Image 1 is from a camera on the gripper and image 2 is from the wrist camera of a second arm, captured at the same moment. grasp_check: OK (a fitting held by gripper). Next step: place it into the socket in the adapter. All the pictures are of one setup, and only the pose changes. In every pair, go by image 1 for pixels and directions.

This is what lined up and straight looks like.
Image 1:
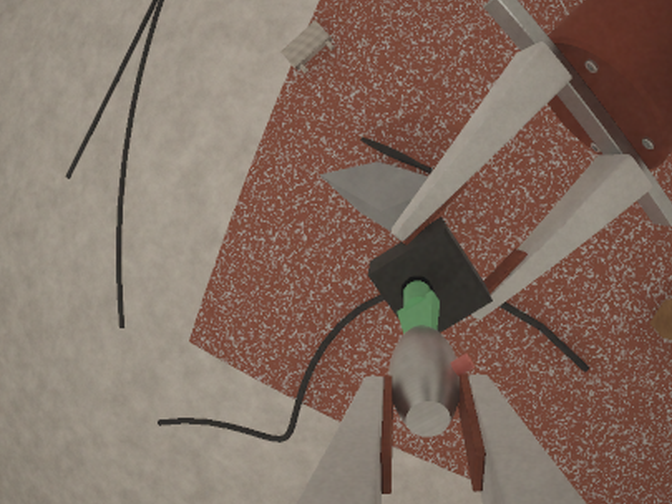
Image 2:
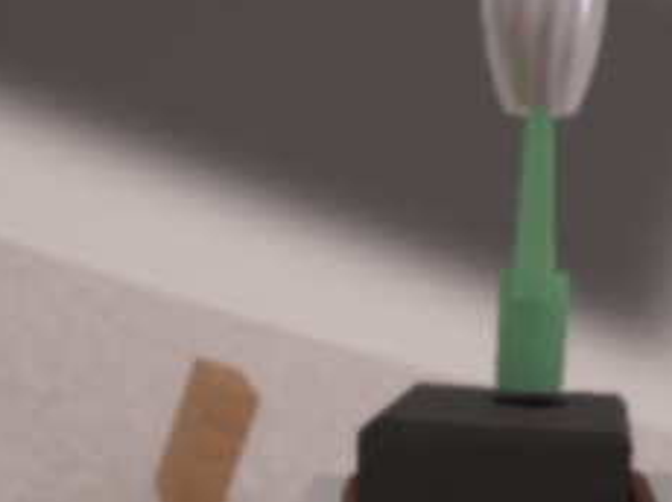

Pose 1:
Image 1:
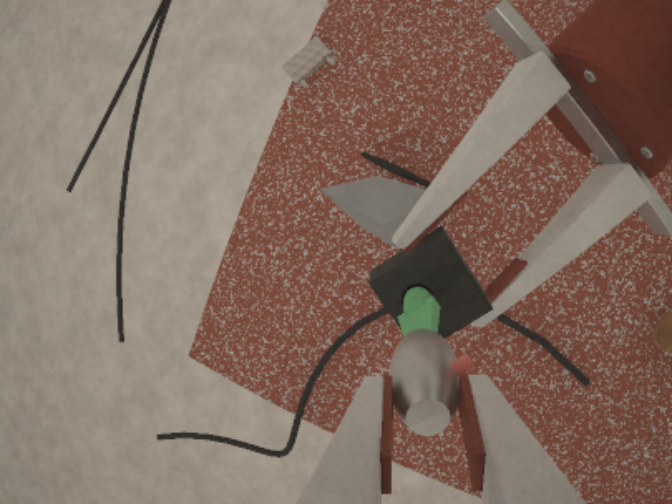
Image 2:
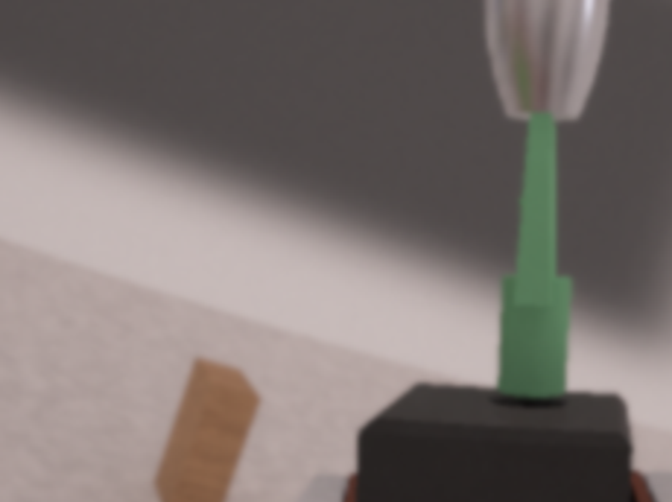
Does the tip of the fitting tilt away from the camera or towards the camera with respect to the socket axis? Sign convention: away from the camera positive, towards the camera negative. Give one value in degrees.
0

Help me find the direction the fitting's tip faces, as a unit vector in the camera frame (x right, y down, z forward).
[0.02, -0.15, 0.99]

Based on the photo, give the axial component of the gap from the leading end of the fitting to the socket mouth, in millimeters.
1.3

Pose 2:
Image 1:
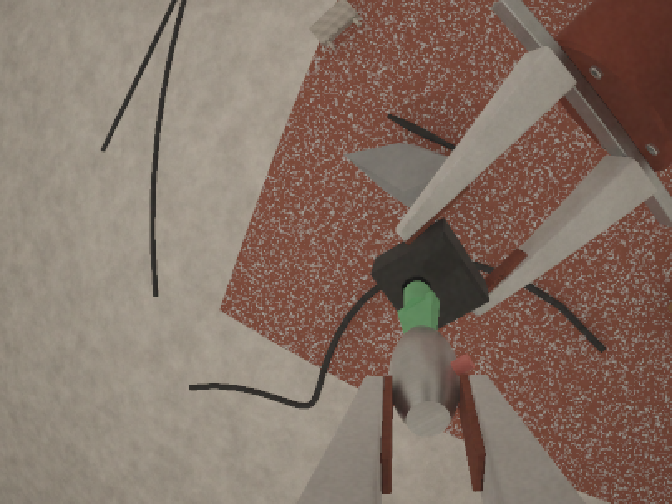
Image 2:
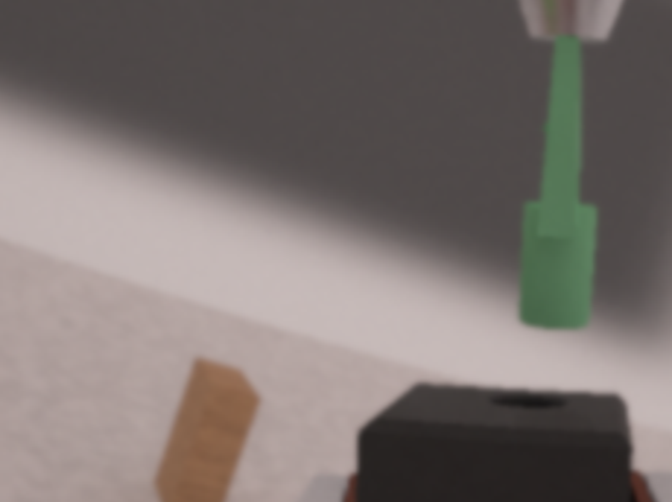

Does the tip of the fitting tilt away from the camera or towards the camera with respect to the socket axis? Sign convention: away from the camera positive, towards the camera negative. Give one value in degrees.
5

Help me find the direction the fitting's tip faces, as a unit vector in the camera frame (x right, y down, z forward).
[0.02, -0.19, 0.98]

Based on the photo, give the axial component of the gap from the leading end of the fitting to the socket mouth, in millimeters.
9.9

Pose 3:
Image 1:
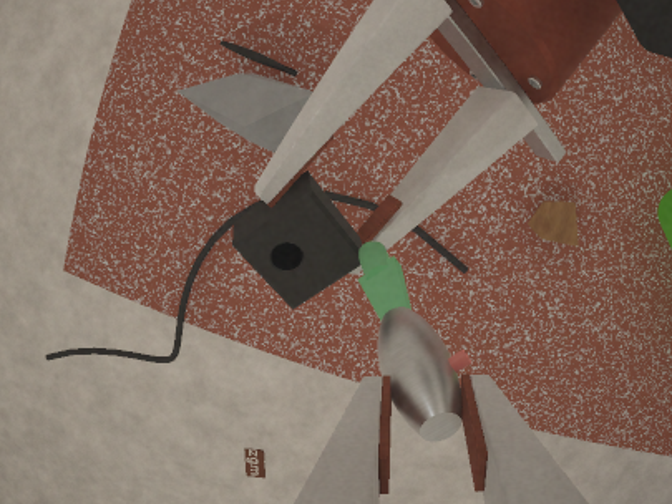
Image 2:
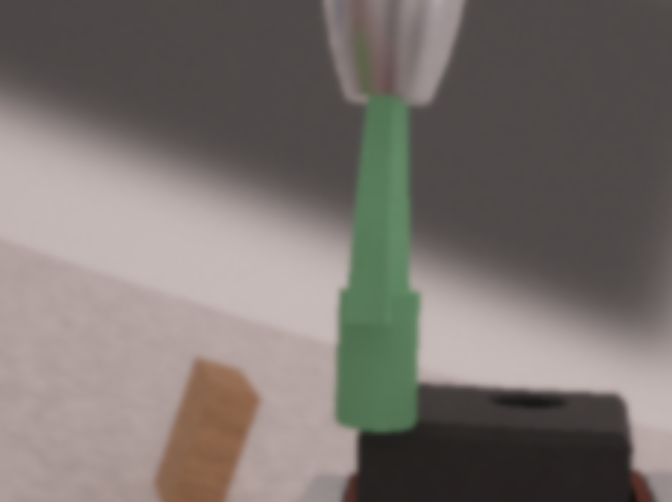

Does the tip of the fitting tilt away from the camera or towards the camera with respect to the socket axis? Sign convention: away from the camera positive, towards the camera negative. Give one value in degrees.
0

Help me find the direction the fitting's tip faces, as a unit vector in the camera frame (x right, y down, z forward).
[-0.22, -0.41, 0.89]

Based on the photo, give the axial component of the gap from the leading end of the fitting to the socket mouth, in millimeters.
0.2

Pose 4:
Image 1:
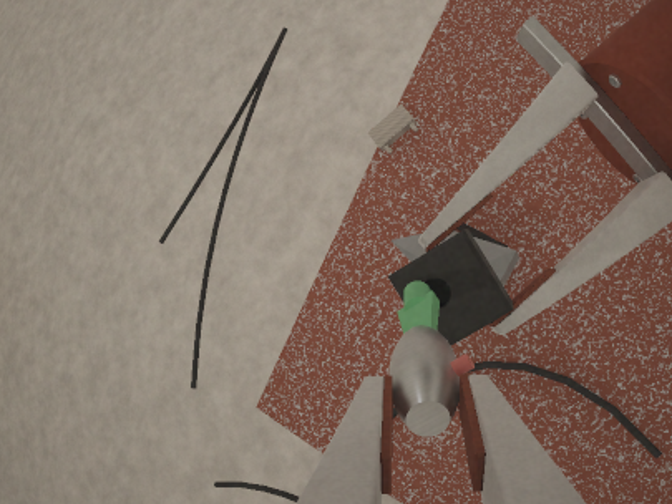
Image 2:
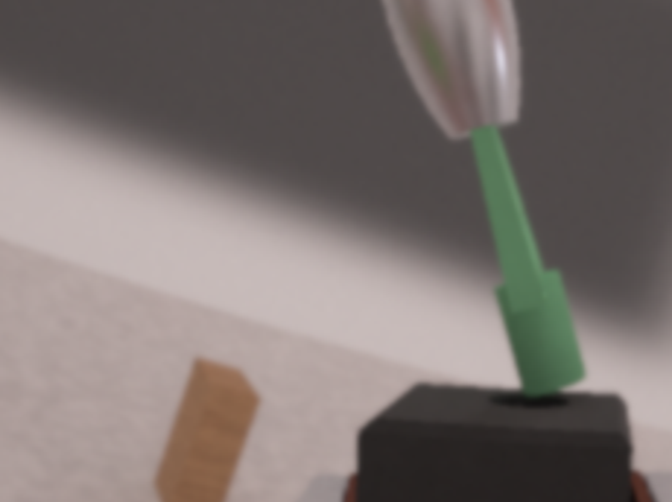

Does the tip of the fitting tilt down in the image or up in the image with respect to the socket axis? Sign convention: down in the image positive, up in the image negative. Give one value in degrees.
-13

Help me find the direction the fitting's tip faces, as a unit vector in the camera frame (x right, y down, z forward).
[0.02, -0.19, 0.98]

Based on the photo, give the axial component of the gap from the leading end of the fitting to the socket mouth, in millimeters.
1.4

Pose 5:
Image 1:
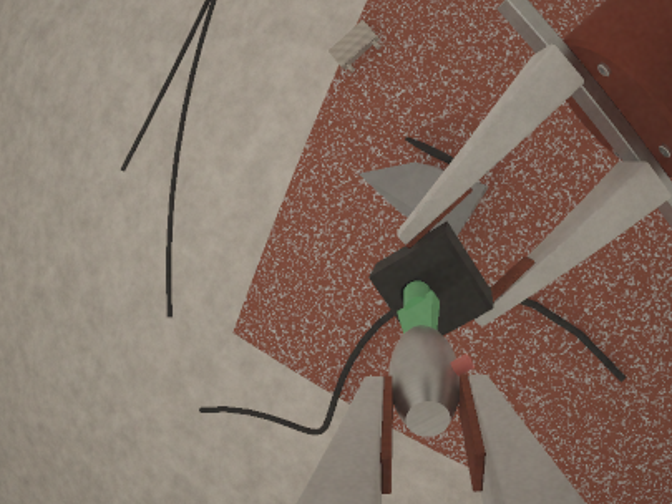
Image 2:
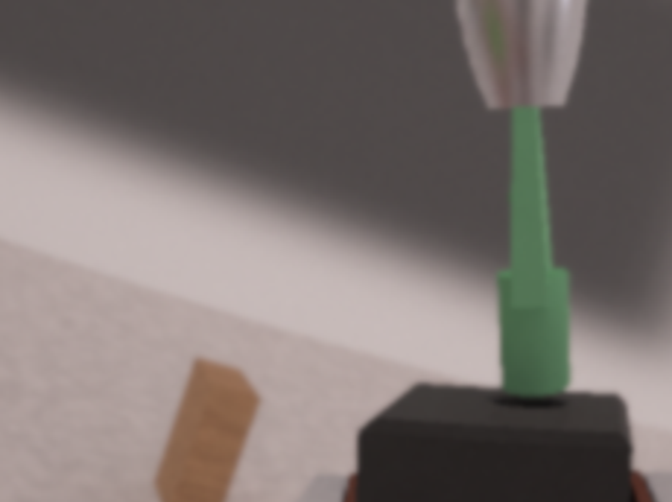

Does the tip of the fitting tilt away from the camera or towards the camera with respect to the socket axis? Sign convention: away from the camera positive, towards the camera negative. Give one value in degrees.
2

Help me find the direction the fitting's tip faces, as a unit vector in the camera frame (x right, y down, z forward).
[0.02, -0.19, 0.98]

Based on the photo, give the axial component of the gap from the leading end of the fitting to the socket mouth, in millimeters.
2.0
